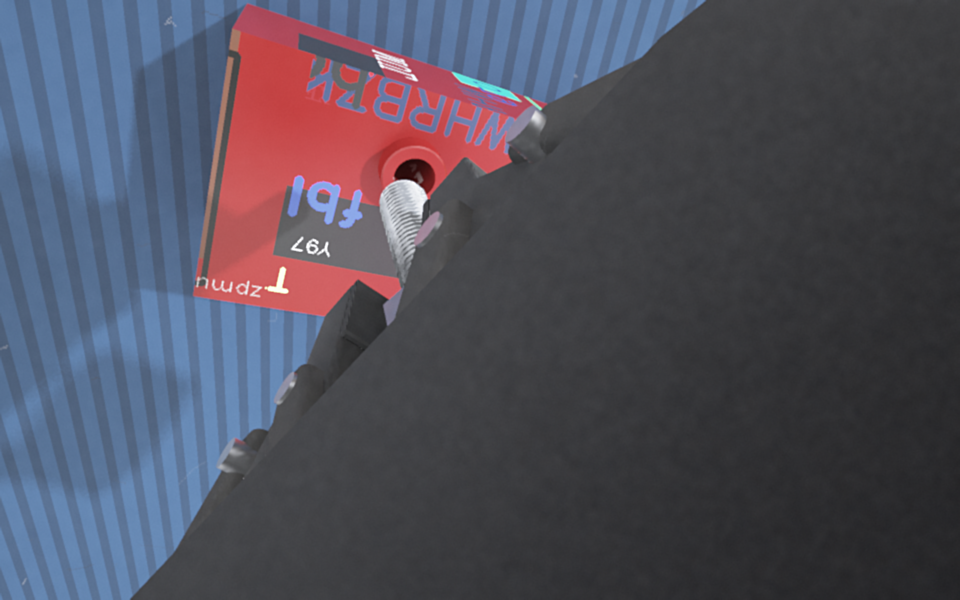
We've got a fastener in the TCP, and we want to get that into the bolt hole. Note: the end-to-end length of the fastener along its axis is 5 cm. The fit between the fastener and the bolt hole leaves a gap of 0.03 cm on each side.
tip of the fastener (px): (402, 201)
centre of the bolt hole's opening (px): (414, 178)
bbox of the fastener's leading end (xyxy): [379, 179, 425, 222]
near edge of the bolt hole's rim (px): (407, 159)
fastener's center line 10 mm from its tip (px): (410, 222)
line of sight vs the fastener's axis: 24°
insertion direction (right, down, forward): [-0.24, -0.53, 0.81]
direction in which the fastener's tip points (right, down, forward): [-0.24, -0.53, 0.81]
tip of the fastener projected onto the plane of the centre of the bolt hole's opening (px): (387, 158)

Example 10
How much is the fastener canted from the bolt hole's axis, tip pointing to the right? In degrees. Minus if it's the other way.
0

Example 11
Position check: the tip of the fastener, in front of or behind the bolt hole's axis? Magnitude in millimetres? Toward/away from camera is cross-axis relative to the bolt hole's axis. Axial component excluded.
in front, 7.3 mm

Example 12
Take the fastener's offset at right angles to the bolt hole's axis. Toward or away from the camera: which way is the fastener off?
Toward the camera
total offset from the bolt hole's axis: 8.5 mm
